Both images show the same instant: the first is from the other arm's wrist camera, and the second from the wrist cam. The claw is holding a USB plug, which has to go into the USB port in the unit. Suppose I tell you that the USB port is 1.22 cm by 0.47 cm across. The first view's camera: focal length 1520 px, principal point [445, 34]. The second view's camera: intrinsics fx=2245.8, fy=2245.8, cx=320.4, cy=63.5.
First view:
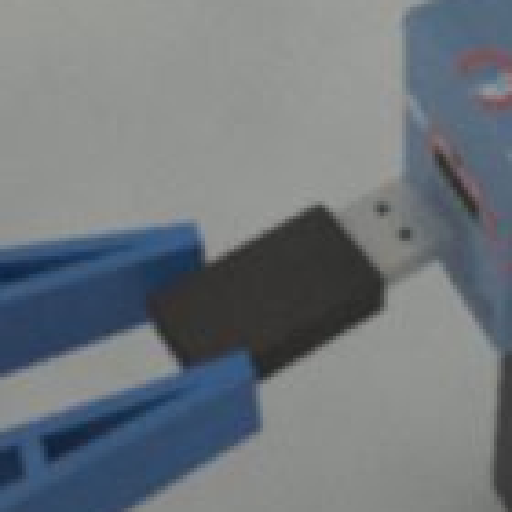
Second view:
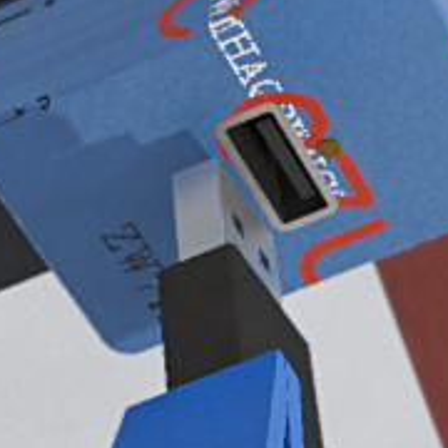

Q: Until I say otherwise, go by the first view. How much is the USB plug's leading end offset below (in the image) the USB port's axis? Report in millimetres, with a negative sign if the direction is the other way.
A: 1.9
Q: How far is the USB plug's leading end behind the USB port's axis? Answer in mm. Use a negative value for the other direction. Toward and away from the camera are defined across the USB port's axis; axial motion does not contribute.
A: 4.7
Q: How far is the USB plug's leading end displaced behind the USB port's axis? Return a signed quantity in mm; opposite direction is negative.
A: 4.7
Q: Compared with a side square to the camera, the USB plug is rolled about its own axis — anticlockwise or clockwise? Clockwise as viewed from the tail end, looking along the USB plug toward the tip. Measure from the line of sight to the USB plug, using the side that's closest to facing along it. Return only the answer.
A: Anticlockwise
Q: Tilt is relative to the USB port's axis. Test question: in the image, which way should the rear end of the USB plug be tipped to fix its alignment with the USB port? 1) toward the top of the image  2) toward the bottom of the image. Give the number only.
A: 1
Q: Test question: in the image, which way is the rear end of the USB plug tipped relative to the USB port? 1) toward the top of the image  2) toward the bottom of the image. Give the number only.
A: 2
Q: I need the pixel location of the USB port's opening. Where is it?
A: [457, 184]
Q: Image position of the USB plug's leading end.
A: [428, 212]
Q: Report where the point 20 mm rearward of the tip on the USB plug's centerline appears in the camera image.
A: [303, 283]
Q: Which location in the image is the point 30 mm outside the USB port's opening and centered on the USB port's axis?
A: [248, 269]
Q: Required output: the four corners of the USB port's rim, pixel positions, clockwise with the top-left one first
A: [436, 142], [479, 206], [478, 228], [435, 164]
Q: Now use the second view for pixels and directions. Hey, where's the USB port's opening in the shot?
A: [277, 168]
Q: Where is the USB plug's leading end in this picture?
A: [222, 206]
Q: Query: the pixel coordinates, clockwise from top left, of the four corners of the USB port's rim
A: [223, 129], [271, 109], [329, 206], [283, 225]
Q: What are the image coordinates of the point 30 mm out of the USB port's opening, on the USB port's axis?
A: [289, 397]
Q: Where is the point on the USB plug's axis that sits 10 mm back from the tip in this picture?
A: [232, 288]
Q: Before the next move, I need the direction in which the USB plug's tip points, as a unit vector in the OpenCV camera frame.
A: [-0.11, -0.66, 0.74]
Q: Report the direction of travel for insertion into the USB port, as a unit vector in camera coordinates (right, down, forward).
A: [-0.05, -0.57, 0.82]
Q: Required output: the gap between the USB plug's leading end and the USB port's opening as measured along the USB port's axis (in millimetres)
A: 3.8
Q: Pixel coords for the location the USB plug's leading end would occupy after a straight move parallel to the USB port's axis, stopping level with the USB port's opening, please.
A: [222, 180]
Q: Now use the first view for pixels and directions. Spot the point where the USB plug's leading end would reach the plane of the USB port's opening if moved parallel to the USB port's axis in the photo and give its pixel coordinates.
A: [452, 202]
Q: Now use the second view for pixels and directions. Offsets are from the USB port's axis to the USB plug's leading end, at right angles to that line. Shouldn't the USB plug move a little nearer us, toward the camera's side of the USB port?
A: Yes
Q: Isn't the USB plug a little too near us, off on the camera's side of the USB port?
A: No
